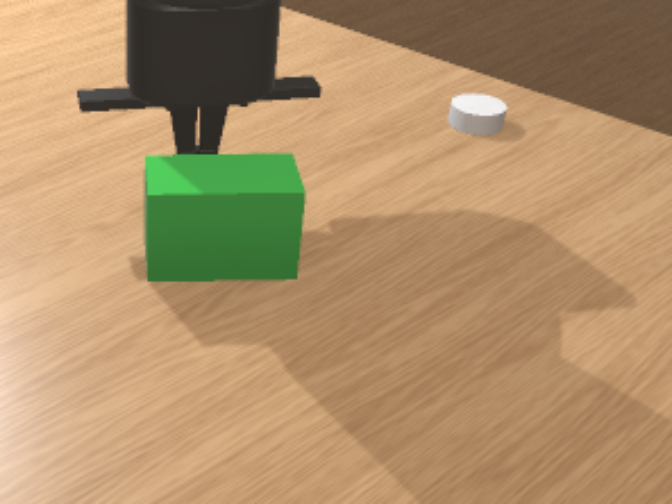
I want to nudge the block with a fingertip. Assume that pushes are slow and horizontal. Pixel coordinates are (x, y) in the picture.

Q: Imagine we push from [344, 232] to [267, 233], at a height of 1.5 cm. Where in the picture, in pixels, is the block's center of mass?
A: [220, 217]

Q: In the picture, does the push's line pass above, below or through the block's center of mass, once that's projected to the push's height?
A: Through it

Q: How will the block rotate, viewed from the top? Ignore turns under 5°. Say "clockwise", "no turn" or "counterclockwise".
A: no turn
